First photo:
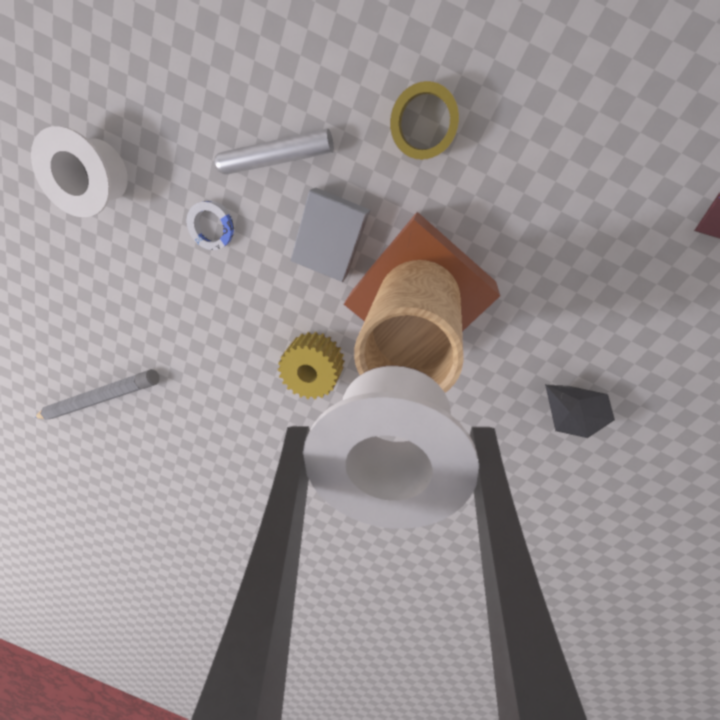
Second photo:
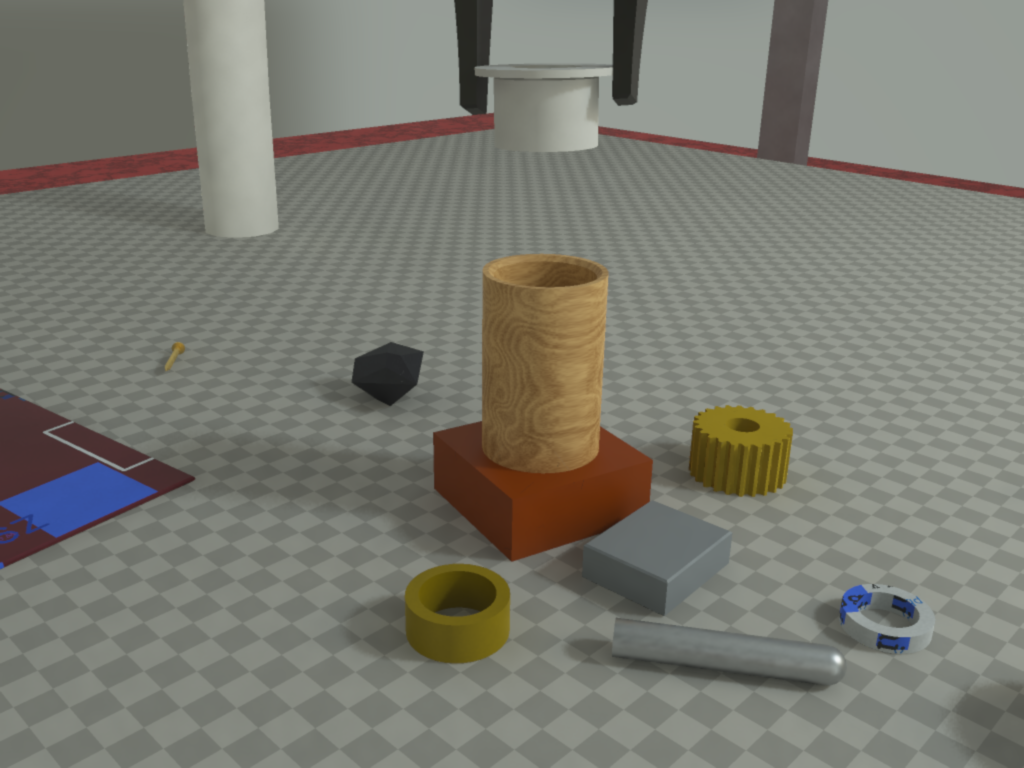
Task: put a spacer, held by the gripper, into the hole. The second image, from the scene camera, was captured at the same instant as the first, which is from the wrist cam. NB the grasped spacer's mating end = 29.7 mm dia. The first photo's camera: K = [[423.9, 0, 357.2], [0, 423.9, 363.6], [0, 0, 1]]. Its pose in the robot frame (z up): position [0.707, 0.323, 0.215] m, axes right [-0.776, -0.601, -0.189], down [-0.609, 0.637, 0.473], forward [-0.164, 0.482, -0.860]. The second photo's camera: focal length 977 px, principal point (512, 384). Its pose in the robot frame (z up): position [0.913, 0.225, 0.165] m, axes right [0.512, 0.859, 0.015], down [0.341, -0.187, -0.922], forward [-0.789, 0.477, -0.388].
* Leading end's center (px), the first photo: (395, 413)
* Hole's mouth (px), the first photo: (407, 358)
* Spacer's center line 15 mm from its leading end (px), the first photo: (390, 450)
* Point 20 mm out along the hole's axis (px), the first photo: (401, 388)
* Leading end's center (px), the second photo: (546, 145)
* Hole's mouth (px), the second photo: (545, 270)
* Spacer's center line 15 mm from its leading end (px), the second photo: (546, 91)
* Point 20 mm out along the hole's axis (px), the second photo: (547, 205)
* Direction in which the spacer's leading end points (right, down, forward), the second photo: [0.01, 0.94, 0.35]
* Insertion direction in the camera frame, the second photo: [-0.02, 0.92, 0.39]
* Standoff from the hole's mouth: 38.1 mm
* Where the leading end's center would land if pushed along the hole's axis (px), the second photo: (542, 273)
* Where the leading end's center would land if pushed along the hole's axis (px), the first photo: (407, 350)
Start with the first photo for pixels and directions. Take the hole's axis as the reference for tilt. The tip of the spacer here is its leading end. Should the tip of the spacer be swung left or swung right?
It should be swung right.
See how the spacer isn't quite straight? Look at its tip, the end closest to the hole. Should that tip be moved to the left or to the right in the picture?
Right
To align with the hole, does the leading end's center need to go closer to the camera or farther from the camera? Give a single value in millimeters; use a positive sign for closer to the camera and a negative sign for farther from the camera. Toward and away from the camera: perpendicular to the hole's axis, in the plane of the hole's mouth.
-3.0
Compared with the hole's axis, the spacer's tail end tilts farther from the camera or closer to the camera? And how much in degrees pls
1° farther
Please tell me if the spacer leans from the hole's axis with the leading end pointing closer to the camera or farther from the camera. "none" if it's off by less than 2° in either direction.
none
